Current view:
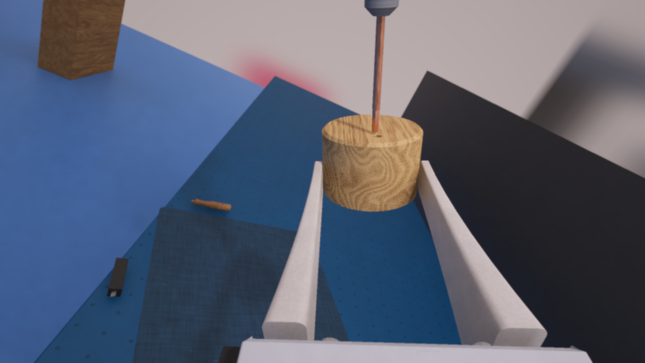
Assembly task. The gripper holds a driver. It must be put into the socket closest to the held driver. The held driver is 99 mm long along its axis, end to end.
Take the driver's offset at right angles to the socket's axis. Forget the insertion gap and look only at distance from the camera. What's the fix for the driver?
Move it toward the camera.
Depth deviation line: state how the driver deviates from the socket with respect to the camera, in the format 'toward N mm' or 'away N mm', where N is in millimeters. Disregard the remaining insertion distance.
away 2.5 mm
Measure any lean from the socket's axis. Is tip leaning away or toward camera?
away
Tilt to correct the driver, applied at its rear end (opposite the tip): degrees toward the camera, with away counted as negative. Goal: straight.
-5°
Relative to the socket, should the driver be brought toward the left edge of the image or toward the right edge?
It should be brought toward the right edge.
